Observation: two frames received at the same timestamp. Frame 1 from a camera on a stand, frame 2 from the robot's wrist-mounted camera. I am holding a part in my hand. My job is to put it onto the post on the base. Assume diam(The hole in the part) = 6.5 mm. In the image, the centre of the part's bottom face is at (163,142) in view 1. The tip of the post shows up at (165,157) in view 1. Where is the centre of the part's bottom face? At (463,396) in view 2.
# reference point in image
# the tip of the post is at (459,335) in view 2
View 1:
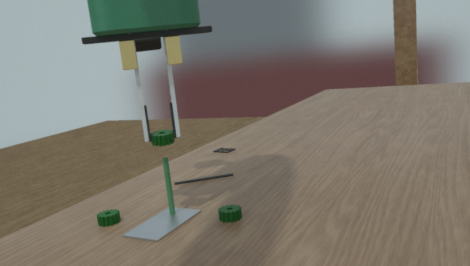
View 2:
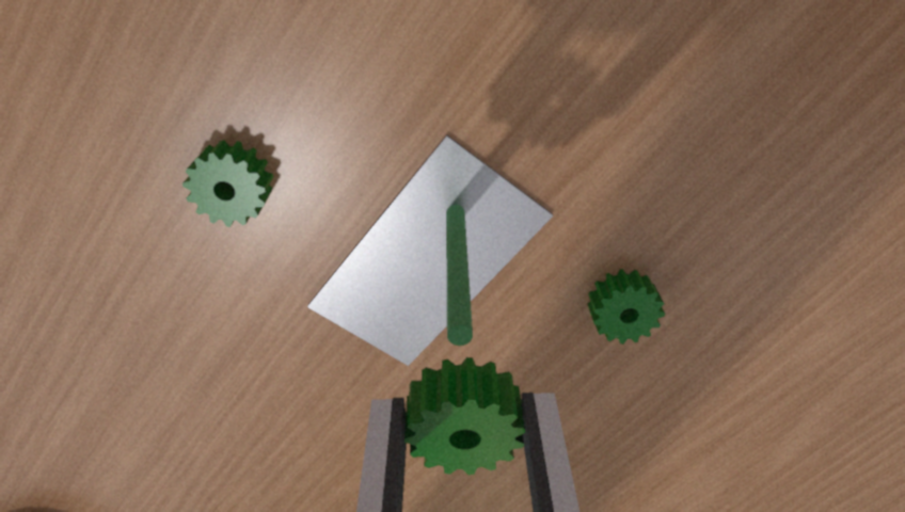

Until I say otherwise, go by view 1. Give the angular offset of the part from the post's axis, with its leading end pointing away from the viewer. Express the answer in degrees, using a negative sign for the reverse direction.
6.8

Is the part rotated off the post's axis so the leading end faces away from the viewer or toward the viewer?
away

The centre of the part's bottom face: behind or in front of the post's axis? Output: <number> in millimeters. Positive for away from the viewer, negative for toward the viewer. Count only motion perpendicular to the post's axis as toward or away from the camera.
-3.0

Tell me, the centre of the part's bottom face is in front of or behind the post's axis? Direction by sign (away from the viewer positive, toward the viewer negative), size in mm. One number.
-3.0

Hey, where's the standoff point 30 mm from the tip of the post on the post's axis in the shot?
(161,130)

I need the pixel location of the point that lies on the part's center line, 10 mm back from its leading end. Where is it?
(162,133)

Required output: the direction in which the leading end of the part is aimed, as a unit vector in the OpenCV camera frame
[0.08, 0.95, 0.30]

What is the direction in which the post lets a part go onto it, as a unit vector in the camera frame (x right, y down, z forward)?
[0.10, 0.98, 0.18]

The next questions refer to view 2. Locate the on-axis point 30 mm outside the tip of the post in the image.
(463,431)

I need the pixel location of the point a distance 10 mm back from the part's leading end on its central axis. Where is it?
(464,435)

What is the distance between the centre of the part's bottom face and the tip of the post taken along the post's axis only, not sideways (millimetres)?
17.2

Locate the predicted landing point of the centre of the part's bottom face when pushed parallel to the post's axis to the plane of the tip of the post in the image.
(461,345)

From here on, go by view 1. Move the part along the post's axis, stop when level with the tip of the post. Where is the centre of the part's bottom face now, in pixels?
(165,158)

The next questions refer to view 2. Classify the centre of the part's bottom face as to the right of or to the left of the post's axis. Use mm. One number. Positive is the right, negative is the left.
0.3
